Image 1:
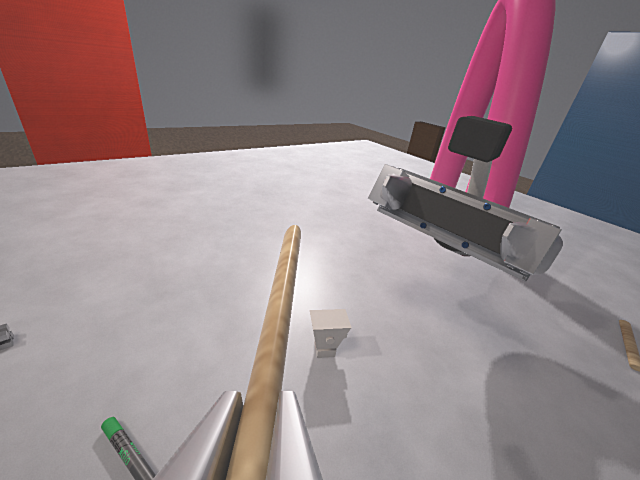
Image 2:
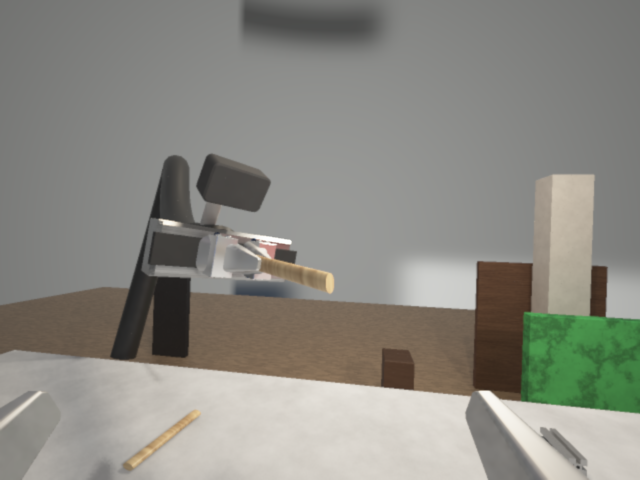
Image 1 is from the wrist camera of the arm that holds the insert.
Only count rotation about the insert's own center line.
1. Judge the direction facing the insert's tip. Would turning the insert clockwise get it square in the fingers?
Yes
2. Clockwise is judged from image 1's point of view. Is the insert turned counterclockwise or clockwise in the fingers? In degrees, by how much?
Clockwise, 17.6°
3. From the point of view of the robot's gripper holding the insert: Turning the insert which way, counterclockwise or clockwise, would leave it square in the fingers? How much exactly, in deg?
Counterclockwise, 17.6°
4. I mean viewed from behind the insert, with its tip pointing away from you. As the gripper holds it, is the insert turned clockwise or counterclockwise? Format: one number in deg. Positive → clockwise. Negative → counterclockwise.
17.6
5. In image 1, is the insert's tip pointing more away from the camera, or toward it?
Away
